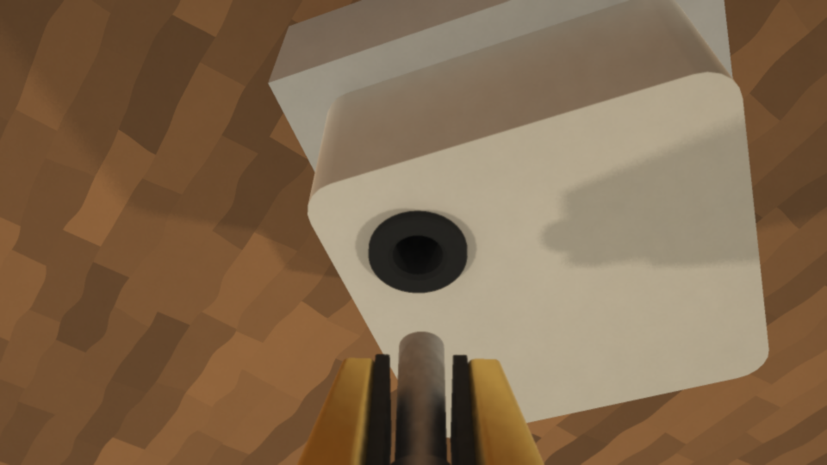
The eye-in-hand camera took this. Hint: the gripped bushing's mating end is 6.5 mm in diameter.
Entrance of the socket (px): [417, 258]
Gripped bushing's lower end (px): [421, 347]
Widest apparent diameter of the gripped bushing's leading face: 45 px
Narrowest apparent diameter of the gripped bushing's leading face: 31 px
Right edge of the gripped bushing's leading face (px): [444, 347]
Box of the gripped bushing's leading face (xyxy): [398, 331, 444, 363]
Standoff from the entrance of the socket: 20 mm
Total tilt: 0°
